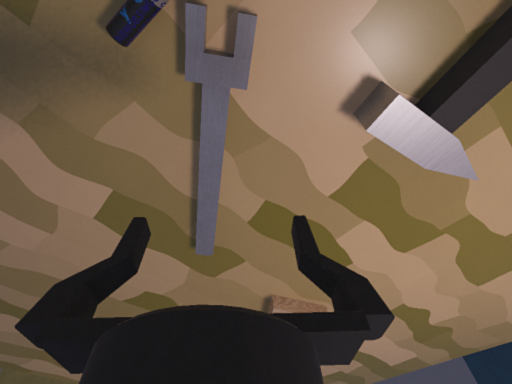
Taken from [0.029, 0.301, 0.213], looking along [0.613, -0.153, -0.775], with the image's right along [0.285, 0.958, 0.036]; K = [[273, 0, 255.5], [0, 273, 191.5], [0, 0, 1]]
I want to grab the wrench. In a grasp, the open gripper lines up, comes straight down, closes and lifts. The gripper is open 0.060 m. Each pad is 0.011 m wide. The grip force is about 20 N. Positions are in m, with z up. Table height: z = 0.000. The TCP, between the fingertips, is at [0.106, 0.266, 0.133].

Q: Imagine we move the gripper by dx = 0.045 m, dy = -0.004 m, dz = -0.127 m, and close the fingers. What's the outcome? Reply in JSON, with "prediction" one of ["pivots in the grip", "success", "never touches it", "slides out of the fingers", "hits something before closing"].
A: {"prediction": "hits something before closing"}

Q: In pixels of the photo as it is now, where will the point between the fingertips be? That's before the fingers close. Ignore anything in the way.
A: [243, 155]

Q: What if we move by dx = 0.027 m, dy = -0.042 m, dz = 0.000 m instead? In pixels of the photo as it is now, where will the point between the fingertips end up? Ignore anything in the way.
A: [162, 279]

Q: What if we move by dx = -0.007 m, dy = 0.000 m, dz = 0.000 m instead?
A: [214, 213]
